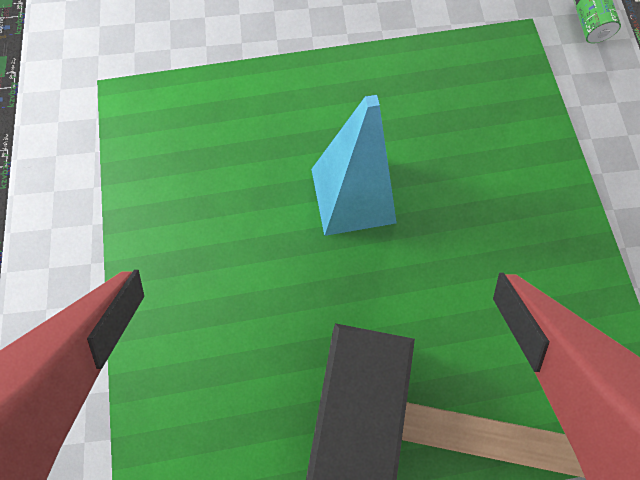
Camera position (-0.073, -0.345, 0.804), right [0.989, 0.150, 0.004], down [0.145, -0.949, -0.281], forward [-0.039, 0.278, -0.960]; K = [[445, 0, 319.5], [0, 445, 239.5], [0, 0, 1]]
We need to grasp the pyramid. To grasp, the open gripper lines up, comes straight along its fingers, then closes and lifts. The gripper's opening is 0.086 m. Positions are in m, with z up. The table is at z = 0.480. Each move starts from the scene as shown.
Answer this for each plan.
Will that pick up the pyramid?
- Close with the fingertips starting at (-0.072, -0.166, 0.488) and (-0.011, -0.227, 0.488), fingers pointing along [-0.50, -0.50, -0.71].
No.
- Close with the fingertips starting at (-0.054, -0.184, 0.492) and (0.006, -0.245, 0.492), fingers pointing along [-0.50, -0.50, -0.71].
No.
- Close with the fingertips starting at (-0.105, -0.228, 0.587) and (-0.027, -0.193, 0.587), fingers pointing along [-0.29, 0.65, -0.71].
Yes.
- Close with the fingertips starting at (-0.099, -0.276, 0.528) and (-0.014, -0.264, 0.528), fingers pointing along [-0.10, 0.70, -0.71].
No.
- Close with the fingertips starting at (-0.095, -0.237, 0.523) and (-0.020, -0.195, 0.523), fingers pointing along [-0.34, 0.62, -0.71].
Yes.
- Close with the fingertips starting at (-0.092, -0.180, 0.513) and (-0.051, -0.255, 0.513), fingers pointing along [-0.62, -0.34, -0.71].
Yes.
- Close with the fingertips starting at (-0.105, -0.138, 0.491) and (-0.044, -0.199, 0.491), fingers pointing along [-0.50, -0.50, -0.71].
No.
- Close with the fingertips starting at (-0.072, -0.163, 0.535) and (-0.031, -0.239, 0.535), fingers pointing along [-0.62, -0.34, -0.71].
No.
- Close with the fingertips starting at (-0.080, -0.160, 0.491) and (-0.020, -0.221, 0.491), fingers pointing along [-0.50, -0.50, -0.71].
No.
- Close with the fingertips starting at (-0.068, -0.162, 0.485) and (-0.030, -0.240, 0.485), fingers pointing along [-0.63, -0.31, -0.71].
Yes.
